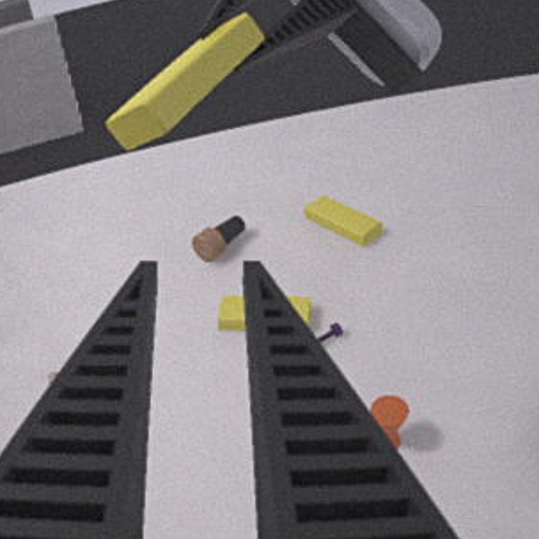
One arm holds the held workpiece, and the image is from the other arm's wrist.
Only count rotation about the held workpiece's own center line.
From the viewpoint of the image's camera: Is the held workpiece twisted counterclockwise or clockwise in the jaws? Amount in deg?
clockwise, 15.5°
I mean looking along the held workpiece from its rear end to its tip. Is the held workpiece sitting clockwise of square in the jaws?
no
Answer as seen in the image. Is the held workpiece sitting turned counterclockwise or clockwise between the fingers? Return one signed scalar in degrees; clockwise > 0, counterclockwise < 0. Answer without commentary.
15.5
